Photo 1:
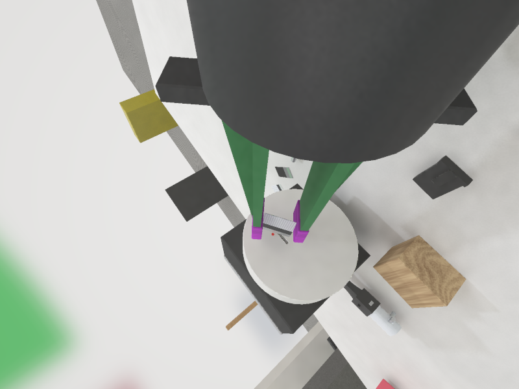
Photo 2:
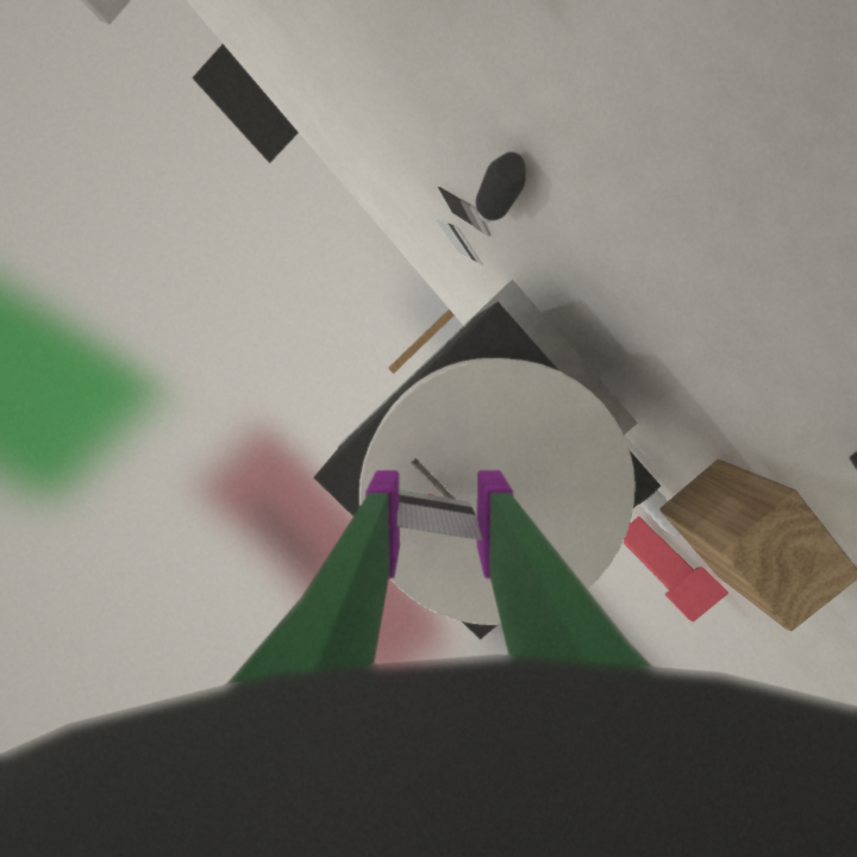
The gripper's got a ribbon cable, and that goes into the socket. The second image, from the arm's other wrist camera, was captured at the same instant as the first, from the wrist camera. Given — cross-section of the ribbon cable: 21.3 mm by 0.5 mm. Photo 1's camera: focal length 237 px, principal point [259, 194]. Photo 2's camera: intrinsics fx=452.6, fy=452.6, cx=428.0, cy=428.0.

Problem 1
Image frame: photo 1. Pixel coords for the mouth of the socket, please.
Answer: [277, 231]

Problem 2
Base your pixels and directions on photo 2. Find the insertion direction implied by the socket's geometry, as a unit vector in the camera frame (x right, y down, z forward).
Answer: [-0.02, -0.17, 0.99]

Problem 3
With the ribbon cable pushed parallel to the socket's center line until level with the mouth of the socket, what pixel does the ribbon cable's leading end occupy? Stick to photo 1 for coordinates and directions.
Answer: [274, 233]

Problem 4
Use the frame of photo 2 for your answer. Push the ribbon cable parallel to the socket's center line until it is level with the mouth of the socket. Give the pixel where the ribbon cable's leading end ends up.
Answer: [433, 494]

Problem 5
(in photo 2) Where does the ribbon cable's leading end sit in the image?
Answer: [433, 496]

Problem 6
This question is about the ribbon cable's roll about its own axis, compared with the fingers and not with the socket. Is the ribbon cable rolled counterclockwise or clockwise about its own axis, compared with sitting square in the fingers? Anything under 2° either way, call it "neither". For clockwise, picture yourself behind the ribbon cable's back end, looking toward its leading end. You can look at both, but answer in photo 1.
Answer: clockwise

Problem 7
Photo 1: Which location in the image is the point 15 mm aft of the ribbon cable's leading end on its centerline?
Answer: [278, 224]

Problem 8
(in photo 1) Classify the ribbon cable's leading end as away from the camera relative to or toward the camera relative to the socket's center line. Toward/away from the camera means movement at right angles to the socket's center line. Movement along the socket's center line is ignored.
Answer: toward

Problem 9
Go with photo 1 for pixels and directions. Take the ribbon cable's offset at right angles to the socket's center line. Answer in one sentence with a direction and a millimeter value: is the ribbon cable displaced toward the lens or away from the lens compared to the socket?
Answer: It is displaced 2.3 mm toward the lens.

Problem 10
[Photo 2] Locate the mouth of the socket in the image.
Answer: [440, 487]

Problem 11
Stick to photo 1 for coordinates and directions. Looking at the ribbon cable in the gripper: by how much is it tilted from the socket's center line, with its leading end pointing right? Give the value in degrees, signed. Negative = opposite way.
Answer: -3

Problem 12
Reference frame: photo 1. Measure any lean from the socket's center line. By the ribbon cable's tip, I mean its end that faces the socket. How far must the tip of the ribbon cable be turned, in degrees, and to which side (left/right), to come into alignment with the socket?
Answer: 3 degrees, right

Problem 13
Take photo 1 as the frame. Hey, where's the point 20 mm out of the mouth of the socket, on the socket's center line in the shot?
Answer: [281, 219]

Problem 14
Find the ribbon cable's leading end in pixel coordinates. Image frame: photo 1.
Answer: [274, 232]

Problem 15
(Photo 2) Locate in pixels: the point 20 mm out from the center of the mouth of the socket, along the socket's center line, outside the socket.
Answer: [444, 511]

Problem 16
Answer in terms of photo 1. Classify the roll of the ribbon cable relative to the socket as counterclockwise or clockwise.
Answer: counterclockwise

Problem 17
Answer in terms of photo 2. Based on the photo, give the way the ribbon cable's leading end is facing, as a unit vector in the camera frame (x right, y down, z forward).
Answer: [-0.07, -0.19, 0.98]

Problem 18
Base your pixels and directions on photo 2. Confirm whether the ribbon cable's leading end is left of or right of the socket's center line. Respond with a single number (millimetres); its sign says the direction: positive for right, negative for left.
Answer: -2.3

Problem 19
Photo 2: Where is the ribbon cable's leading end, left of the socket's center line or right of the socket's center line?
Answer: left
